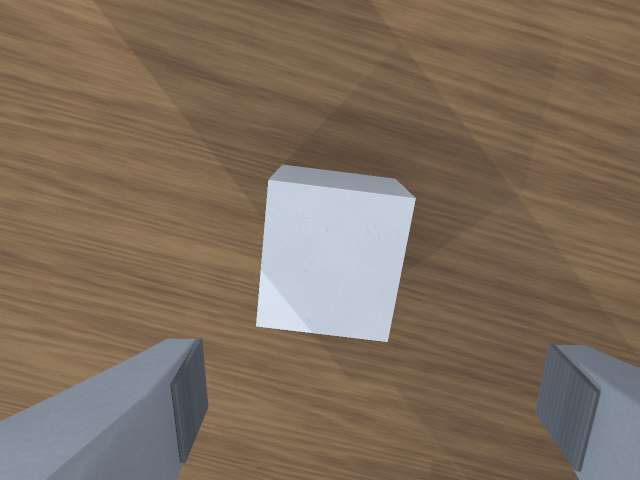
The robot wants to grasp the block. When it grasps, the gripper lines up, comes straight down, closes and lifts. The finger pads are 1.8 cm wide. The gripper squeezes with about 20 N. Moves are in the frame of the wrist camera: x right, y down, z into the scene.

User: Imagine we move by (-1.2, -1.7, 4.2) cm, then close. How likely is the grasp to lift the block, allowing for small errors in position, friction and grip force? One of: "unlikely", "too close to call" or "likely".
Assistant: unlikely

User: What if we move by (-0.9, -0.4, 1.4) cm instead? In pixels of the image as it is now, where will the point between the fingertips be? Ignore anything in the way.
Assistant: (328, 342)

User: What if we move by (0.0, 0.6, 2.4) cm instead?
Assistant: (361, 367)

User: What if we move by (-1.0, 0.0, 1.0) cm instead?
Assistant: (327, 362)

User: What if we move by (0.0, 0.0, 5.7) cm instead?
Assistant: (351, 322)

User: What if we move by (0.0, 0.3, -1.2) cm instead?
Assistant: (380, 417)

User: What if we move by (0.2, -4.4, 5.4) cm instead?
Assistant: (357, 197)
